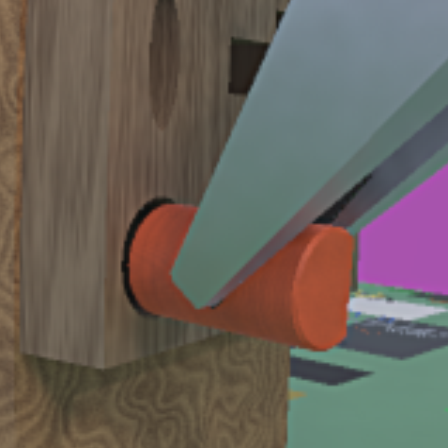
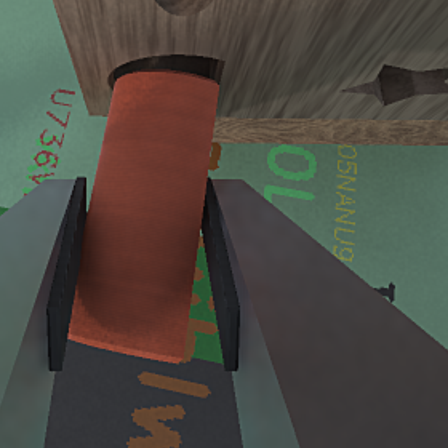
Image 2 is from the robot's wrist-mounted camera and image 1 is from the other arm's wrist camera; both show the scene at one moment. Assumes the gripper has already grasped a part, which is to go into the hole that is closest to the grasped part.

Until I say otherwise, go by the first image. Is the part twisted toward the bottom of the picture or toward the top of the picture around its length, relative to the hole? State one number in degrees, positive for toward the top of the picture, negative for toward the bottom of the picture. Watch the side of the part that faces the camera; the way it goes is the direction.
1.1
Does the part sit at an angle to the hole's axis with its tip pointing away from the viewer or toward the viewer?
away
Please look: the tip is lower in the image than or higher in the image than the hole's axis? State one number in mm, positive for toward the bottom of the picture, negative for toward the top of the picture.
0.0
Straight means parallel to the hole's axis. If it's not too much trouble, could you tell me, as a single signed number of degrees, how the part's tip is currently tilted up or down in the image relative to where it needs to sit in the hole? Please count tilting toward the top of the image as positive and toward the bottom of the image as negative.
+2.8°
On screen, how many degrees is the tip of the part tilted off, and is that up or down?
2.8°, up
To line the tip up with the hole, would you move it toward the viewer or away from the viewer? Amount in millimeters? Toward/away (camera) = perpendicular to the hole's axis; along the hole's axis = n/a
toward, 0.1 mm
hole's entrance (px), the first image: [158, 258]
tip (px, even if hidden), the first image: [165, 259]
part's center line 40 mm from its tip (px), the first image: [322, 288]
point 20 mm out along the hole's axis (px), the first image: [239, 267]
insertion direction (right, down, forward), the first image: [-0.88, -0.08, 0.46]
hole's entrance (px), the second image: [177, 82]
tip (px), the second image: [178, 92]
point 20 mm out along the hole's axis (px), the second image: [178, 193]
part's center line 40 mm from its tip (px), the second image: [138, 334]
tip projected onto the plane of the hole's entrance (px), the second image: [178, 82]
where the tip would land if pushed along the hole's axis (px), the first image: [158, 258]
